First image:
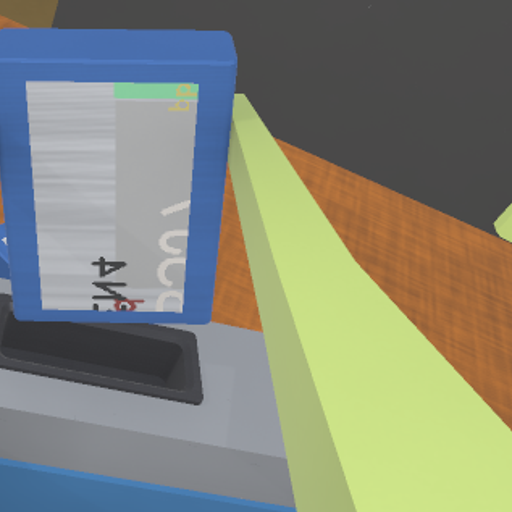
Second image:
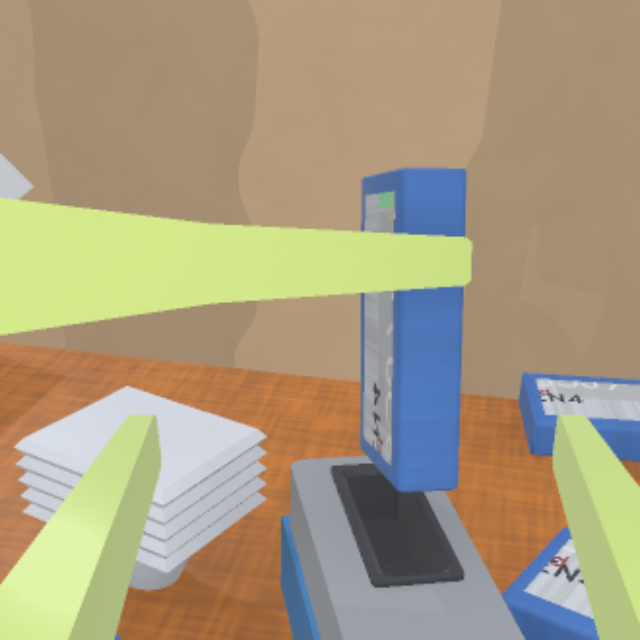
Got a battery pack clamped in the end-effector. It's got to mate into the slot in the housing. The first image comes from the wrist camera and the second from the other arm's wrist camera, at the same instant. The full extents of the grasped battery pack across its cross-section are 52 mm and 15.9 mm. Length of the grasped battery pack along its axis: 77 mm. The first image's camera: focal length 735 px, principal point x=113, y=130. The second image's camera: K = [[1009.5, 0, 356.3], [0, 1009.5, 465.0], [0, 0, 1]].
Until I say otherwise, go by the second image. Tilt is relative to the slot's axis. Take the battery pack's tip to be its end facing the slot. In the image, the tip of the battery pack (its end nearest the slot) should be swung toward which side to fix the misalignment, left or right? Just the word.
left
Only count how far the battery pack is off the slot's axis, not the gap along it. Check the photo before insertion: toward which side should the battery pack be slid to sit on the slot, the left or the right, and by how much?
The left, 2.4 mm
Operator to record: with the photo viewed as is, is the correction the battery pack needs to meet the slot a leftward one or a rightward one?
Leftward
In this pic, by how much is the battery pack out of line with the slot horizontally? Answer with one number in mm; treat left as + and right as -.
-2.4 mm
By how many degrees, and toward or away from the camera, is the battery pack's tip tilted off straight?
16 degrees, toward the camera.
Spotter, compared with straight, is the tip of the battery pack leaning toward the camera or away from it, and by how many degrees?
Toward the camera, 16°
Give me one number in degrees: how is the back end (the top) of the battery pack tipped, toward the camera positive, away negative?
-16°
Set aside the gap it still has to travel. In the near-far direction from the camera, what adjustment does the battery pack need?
Move it nearer the camera.
